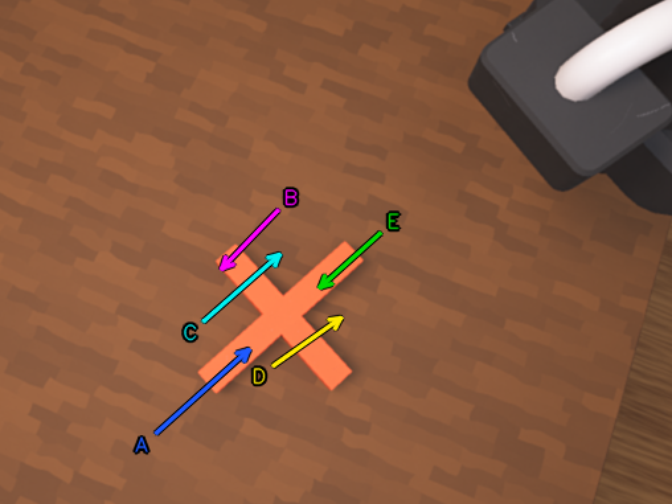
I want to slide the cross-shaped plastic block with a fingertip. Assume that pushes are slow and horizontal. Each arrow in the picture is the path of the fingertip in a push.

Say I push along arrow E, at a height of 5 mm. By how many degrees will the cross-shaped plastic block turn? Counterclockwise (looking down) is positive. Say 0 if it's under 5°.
0
